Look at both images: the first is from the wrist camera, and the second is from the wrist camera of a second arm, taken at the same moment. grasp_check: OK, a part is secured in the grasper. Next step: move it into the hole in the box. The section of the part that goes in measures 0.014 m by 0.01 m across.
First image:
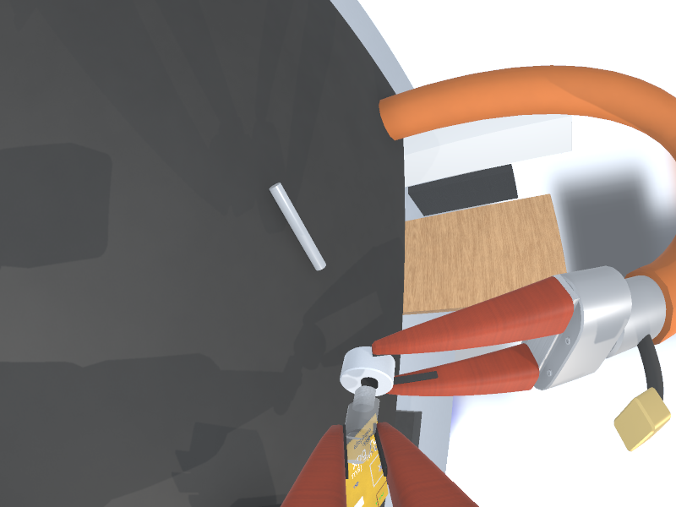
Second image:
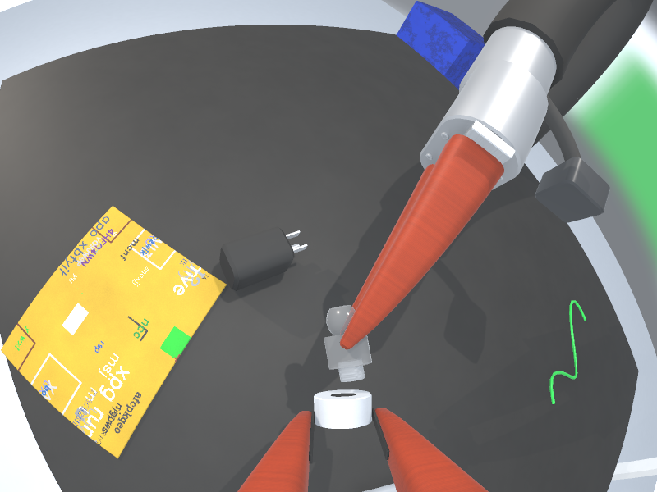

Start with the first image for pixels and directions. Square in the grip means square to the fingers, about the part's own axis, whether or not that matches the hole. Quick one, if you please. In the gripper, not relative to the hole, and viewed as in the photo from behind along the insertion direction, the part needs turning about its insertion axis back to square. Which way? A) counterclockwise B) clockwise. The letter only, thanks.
A
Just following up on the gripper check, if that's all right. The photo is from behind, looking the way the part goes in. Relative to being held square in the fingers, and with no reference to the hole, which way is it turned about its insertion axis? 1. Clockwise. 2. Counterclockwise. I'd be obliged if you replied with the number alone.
1
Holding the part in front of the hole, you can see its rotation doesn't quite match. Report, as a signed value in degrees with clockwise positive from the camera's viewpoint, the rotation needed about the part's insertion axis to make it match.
-29.8 degrees
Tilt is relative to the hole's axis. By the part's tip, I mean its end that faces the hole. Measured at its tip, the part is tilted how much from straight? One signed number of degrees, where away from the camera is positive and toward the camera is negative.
-8.1°
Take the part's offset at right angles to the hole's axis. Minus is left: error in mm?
-1.6 mm
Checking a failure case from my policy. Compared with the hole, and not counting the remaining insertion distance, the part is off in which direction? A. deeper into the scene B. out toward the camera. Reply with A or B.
B
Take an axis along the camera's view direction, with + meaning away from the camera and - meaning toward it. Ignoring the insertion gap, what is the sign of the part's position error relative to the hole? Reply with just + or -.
-
